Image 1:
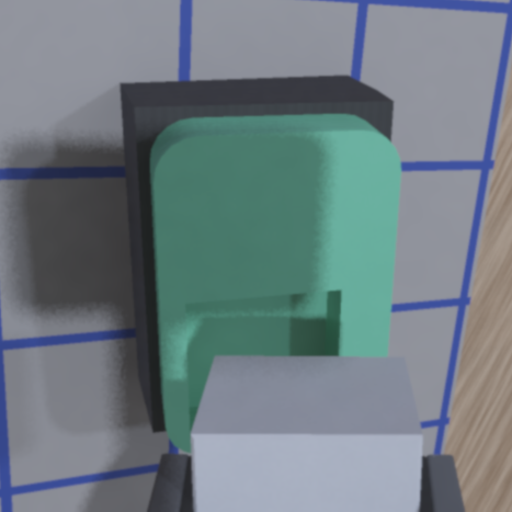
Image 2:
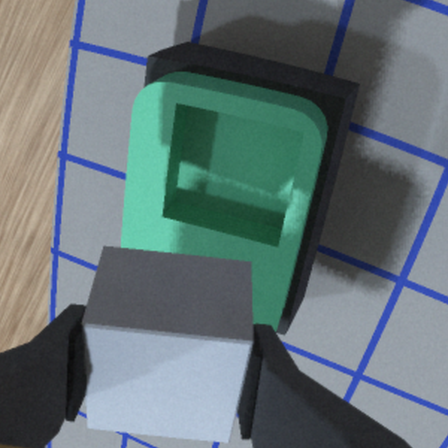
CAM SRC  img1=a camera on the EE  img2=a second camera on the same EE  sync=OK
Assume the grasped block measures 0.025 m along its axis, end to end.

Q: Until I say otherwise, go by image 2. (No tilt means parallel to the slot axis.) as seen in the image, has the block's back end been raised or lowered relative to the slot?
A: it's been lowered.
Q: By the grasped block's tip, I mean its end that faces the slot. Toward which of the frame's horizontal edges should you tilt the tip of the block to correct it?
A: Toward the bottom edge
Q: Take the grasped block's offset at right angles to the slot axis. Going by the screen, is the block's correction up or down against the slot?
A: The correction is up on the screen.
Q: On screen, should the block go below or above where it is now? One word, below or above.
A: above
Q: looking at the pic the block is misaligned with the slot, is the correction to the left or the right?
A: to the right
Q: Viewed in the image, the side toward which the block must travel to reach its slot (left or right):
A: Right
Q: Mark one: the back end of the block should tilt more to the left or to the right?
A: left
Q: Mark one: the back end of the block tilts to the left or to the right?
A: right
